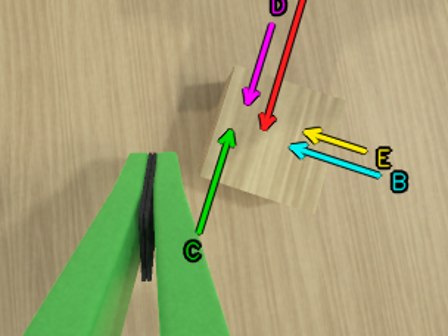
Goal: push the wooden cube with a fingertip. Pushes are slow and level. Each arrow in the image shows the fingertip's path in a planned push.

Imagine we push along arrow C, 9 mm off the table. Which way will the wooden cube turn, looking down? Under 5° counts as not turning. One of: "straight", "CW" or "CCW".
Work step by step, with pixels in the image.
The push goes from (199, 232) to (230, 132).
In the image, it goes mostly up.
The center of mass is at (264, 138). Projected to the push's height, it's at (259, 139).
The push's line passes left of the center of mass.
Pushing up, left of the center of mass, turns it clockwise.
Answer: CW
